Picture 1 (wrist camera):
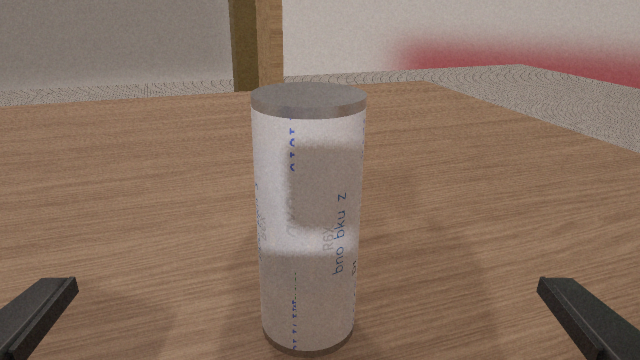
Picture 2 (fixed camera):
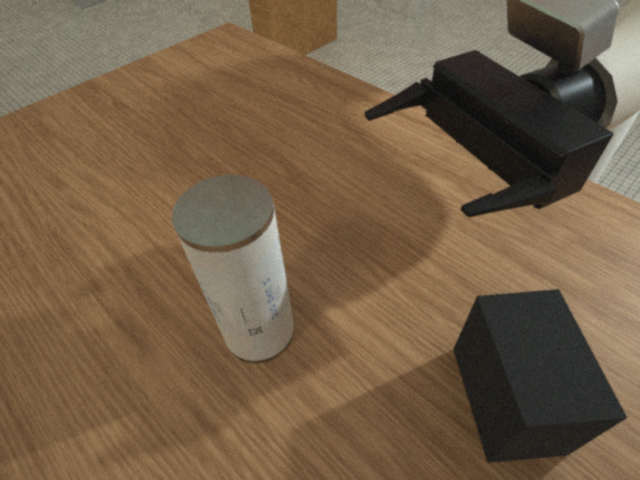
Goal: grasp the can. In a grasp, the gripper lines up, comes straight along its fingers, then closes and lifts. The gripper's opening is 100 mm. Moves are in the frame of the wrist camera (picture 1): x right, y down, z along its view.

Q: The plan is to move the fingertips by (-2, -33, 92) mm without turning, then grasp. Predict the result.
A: A finger catches its edge, and pushes it aside.

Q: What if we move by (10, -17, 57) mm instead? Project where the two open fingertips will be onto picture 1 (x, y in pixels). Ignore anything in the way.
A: (197, 194) and (484, 196)

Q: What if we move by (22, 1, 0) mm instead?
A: (181, 288) and (638, 288)

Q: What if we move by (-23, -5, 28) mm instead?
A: (50, 241) and (405, 242)

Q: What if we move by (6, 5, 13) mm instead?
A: (133, 290) and (536, 290)

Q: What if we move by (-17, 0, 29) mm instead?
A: (72, 259) and (427, 259)

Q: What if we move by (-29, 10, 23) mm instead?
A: (18, 300) and (388, 300)
